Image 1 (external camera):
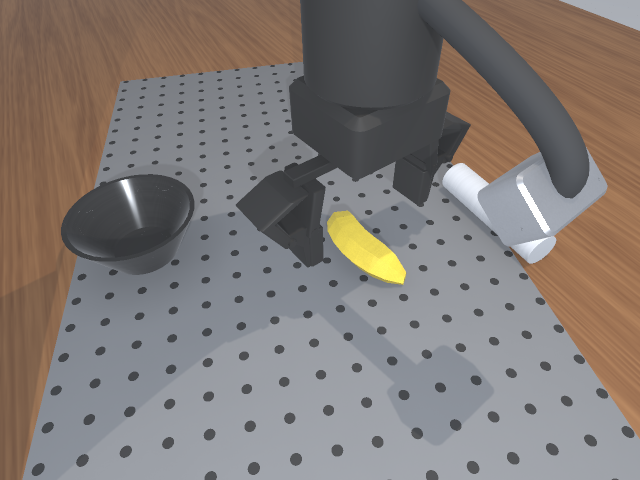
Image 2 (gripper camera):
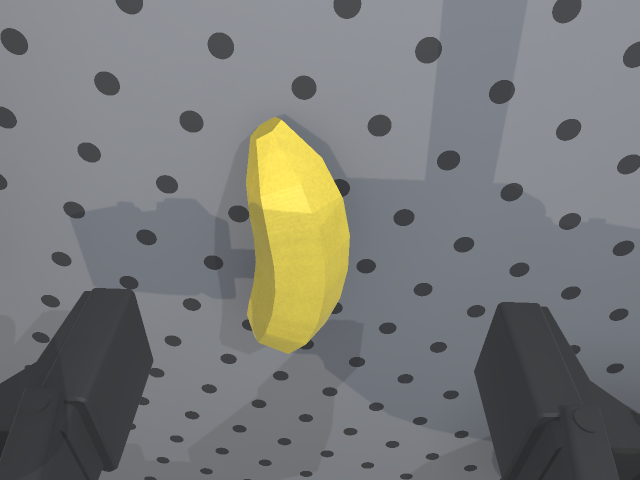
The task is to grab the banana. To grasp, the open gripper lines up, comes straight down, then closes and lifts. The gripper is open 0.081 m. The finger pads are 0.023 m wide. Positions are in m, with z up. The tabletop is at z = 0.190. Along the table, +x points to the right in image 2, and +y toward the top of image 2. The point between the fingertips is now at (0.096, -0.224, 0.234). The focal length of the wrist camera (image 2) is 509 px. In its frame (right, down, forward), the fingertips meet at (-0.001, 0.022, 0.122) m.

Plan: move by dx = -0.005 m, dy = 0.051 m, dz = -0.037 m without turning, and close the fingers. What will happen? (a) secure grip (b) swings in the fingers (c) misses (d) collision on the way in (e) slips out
c

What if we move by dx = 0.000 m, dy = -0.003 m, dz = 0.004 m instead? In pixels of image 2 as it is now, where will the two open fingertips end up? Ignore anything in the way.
(142, 348) and (486, 359)

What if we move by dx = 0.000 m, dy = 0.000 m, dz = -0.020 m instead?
(166, 271) and (467, 281)

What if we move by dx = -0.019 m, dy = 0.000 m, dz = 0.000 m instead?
(66, 326) and (404, 337)

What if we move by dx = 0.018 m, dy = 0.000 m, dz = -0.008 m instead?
(226, 305) and (550, 316)

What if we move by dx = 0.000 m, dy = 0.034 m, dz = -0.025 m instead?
(143, 148) and (489, 160)
